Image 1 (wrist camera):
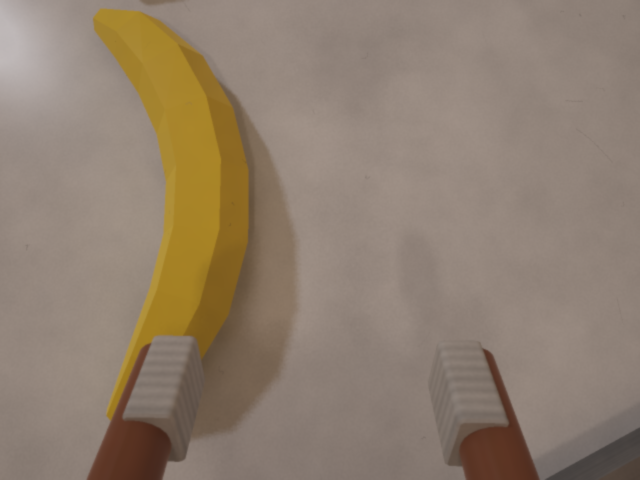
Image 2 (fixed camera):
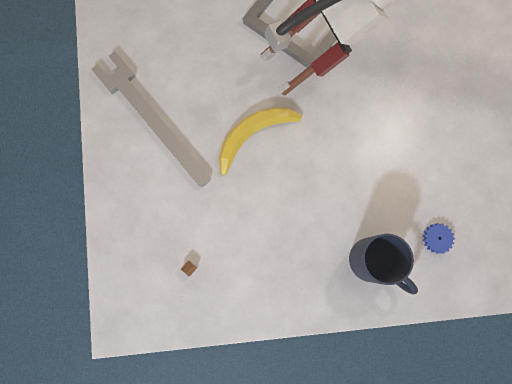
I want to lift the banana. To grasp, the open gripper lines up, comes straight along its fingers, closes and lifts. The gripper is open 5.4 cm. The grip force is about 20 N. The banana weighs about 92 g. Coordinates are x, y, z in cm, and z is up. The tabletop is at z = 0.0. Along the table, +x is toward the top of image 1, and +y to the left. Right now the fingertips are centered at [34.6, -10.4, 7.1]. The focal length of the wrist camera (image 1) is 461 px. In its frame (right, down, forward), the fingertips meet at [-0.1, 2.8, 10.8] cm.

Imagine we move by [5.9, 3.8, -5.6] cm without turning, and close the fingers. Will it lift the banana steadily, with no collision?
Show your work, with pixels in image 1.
Open fingertips: [148, 199] and [289, 202]
Their height above the table: 1.5 cm
Way in: clear.
The fingers overlap it by 2.8 cm from their tips.
Width at the pads: 3.2 cm
Once gripped, the pads press on it about 5° from head-on.
Weight: about 92 g
Center of mass: [182, 180]
The pads can hold that.
Answer: Yes

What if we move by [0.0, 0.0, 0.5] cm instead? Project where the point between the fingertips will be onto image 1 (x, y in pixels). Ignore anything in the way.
[316, 361]

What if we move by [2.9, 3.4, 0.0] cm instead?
[180, 239]

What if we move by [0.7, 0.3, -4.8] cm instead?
[309, 336]

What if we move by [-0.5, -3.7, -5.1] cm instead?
[424, 375]
